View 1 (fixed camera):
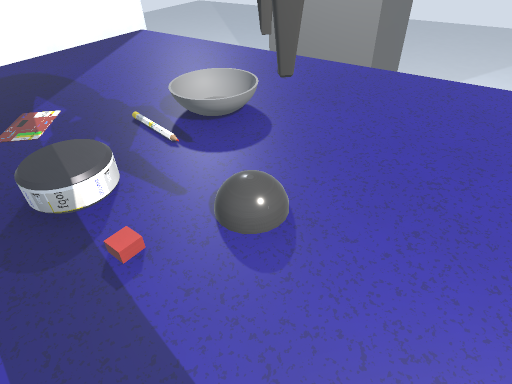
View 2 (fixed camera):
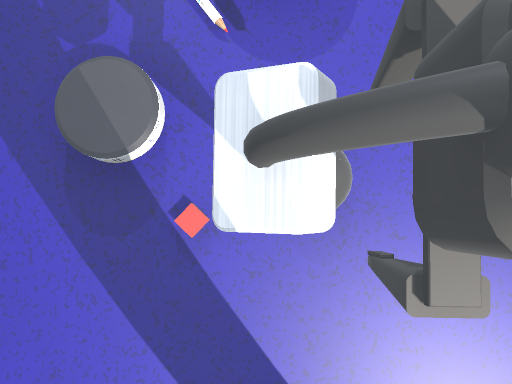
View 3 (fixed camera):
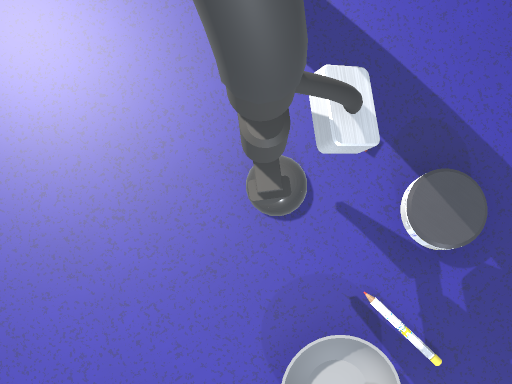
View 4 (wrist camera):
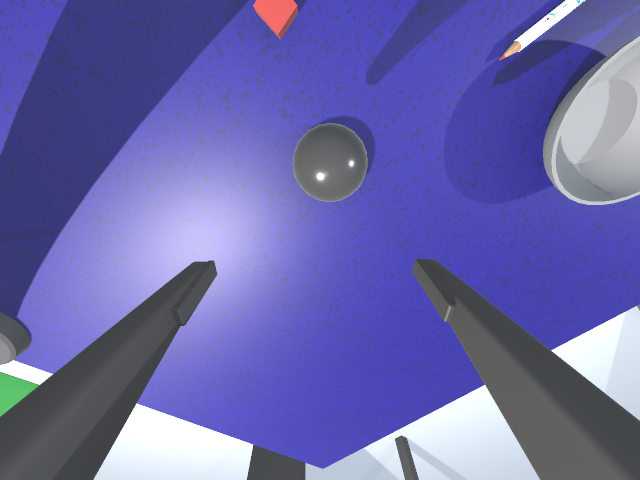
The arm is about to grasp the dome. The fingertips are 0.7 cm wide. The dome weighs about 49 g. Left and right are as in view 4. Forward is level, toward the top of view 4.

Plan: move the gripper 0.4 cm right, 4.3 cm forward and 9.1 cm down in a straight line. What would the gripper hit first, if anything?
Nothing
